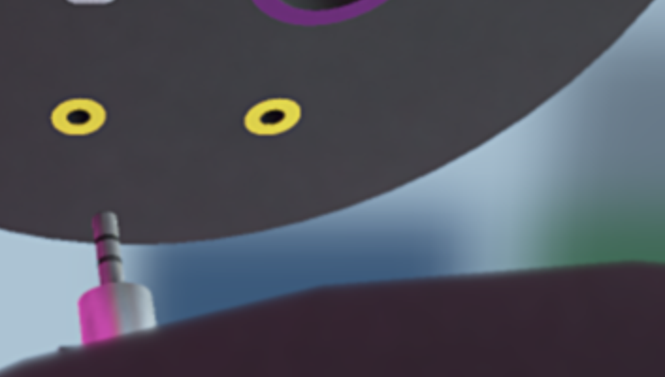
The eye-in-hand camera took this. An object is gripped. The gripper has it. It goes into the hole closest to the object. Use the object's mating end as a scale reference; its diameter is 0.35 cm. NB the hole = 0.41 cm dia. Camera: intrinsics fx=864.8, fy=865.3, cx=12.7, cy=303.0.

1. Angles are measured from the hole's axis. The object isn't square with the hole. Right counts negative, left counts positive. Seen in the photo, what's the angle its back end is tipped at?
-3°

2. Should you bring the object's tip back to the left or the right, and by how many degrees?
The right, 3°

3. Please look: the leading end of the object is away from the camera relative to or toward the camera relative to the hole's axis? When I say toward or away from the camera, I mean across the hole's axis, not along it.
Toward

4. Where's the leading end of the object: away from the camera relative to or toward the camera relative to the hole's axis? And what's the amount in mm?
Toward, 2 mm

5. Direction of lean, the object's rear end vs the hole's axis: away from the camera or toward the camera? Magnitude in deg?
0°

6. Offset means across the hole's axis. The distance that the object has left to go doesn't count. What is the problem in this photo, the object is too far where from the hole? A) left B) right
B

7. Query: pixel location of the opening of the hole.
[78, 117]

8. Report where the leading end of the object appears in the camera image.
[103, 215]

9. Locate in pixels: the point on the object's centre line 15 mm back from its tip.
[114, 306]

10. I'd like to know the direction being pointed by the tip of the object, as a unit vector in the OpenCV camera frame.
[-0.06, -0.88, 0.47]

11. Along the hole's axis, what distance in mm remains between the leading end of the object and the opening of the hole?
20 mm

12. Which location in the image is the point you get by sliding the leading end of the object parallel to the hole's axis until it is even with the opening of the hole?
[97, 108]

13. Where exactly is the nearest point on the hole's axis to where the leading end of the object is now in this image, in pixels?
[83, 223]
